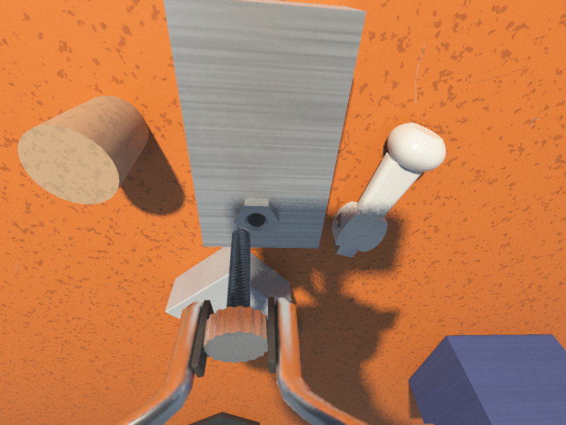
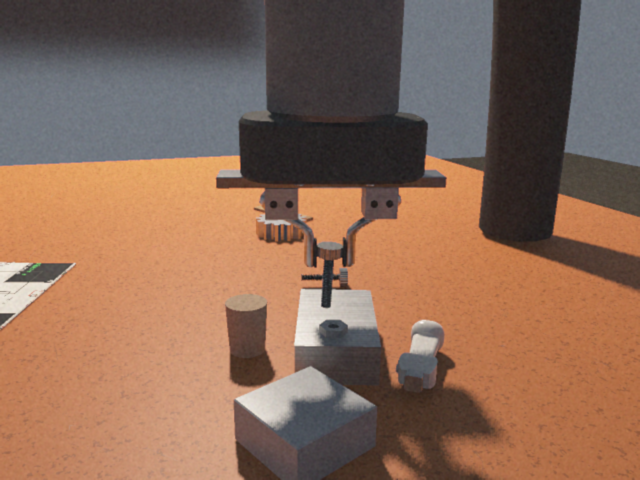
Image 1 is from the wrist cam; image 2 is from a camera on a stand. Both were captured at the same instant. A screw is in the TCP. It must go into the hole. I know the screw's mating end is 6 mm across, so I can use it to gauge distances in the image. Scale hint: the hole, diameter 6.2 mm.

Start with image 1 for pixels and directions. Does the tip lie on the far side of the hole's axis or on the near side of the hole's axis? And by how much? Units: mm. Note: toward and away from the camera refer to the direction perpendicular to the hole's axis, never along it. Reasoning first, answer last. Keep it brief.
Image 1: tip at (241, 234), hole at (256, 222)
Image 2: tip at (325, 306), hole at (333, 325)
Let g be the gap along the axis, d the offset away from image 1's camera, and s the offset to the right in image 1
s ≈ -4.6 mm
In image 1 it looks 4.2 mm out along the axis: 0.65 g + 0.76 d + 0.03 s = 4.2
In image 2 it looks 10.2 mm out along the axis: 0.9 g - 0.44 d - 0.02 s = 10.2
Solving: g = 9.9 mm, d = -2.7 mm
Final answer: 2.7 mm to the near side
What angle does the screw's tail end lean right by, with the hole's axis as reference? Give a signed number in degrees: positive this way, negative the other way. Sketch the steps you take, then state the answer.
Tip at (241, 234)
30 mm back along its center line: (237, 323)
If it were straight, that would be at (231, 322)
The difference has a component of 6.0 px right
At about 4.32 px/mm, that's 6.0 / 4.32 = 1.4 mm
Its tail end leans asin(1.4 / 30) = 3° that way, so its tip points left
Final answer: 3
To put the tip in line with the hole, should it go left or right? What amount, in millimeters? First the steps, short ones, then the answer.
Tip at (241, 234), hole at (256, 222)
Gap along the axis ≈ 9.9 mm
Pushed straight in, it lands at (243, 214)
Its miss has a component of 13.4 px left
Scale that way ≈ 2.89 px/mm
Offset = 13.4 / 2.89 = 4.6 mm
Final answer: 4.6 mm right
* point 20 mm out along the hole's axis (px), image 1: (254, 265)
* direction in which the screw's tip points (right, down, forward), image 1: [-0.09, -0.64, 0.76]
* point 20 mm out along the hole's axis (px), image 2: (334, 291)
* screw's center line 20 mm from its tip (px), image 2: (328, 273)
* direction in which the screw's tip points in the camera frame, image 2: [-0.06, 0.95, 0.31]
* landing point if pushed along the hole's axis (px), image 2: (325, 322)
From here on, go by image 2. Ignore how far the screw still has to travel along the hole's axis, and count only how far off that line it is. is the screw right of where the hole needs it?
no
